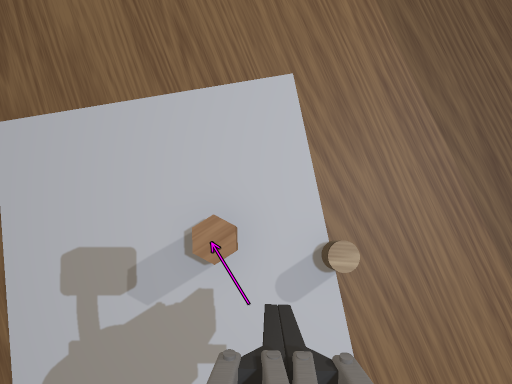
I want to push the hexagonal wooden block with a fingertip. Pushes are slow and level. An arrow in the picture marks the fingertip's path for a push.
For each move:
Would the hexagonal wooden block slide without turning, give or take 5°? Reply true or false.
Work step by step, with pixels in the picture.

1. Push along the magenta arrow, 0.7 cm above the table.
Center of mass: [216, 239]
Path: [248, 303] to [211, 243]
Looking along the push, its line passes 0.6 cm left of the center of mass.
Pushing on the left turns it clockwise.
Answer: false
